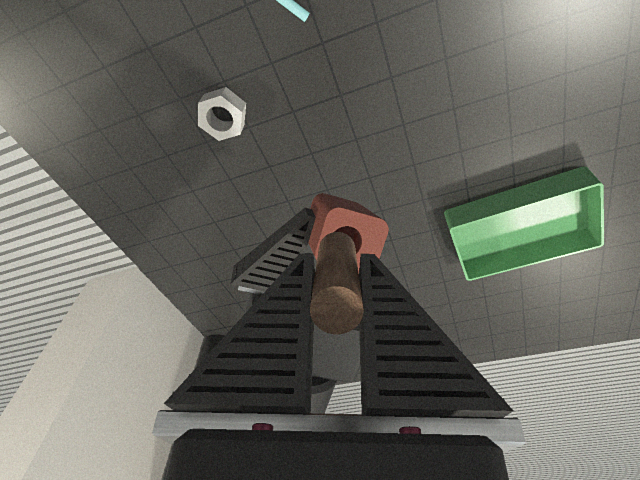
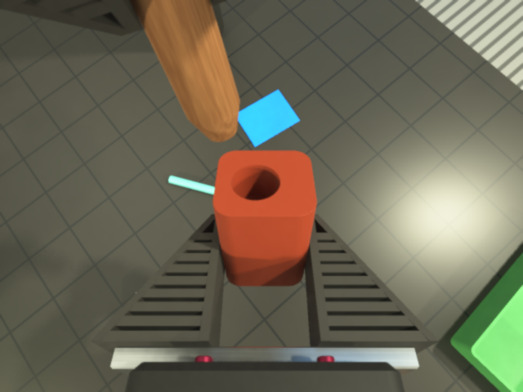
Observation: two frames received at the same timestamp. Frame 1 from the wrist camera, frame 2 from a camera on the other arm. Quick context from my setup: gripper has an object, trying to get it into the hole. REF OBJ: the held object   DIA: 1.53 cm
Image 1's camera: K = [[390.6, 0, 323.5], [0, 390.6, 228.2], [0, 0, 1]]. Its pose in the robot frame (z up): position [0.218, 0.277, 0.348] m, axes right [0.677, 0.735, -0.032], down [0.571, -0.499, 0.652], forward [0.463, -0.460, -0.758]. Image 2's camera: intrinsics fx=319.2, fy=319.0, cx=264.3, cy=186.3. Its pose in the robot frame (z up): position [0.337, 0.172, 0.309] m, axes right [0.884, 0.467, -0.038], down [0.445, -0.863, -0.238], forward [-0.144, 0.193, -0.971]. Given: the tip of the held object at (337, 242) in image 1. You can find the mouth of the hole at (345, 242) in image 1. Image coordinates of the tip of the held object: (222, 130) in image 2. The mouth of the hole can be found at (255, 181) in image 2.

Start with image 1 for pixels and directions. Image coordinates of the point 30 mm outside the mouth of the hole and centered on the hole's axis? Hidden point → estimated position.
(361, 261)
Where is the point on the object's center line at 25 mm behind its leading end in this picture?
(336, 262)
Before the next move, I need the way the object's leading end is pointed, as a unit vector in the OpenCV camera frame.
[0.03, -0.28, 0.96]
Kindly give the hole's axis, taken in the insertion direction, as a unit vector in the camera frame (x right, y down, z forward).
[-0.17, -0.23, 0.96]
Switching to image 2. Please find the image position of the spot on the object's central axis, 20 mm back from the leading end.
(199, 71)
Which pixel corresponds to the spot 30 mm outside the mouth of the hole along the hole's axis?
(253, 103)
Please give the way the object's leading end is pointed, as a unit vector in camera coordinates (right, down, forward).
[0.18, 0.59, 0.78]
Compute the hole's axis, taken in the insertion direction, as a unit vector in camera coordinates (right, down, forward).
[0.00, 0.68, 0.73]
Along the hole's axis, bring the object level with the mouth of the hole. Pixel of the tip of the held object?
(227, 175)
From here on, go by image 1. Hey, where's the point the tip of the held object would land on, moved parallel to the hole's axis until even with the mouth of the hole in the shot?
(329, 232)
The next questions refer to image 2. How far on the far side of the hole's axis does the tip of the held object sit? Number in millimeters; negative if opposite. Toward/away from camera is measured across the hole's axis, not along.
3.8
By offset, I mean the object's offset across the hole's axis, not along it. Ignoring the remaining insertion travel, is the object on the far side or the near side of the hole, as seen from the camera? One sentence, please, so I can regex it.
It is on the far side.
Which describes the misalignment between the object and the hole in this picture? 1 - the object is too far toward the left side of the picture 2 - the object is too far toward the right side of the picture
1
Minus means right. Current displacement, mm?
9.3 mm
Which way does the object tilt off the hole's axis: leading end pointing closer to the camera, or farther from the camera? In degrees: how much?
5° farther
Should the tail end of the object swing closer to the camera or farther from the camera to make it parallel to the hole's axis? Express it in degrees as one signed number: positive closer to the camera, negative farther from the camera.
-5
